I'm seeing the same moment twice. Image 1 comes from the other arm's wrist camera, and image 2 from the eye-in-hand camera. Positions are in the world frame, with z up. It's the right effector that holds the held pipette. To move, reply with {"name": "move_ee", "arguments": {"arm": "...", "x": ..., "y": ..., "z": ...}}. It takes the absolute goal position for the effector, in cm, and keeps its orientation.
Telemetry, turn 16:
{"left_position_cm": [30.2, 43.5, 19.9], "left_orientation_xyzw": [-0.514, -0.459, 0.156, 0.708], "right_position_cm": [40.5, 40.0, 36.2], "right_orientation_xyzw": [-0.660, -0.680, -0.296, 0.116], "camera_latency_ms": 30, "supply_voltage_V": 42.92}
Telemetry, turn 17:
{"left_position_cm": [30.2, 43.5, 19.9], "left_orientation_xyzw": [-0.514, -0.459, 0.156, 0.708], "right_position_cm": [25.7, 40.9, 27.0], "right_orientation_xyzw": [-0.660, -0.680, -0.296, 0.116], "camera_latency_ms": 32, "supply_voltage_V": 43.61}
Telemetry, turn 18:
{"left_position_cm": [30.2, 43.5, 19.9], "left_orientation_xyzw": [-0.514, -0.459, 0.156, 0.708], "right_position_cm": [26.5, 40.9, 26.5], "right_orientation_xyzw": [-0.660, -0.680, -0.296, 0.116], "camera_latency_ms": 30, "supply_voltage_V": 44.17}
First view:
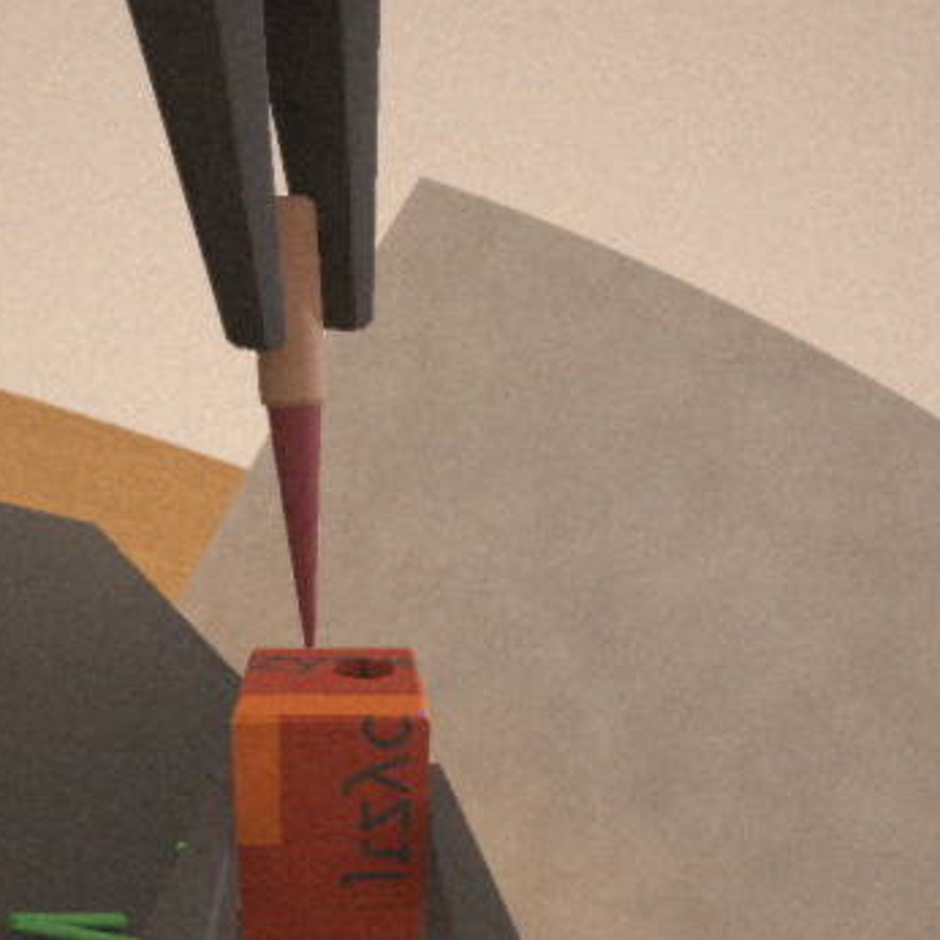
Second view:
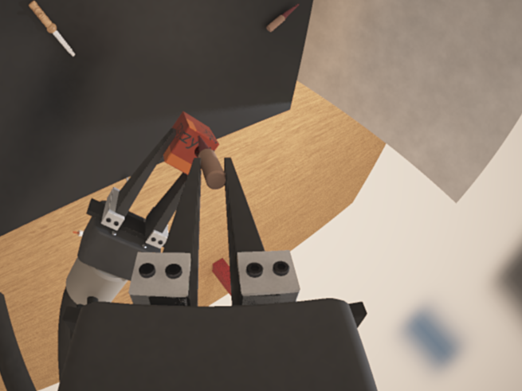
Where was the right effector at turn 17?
[25.7, 40.9, 27.0]
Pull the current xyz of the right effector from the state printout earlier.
[26.5, 40.9, 26.5]
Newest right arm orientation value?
[-0.660, -0.680, -0.296, 0.116]
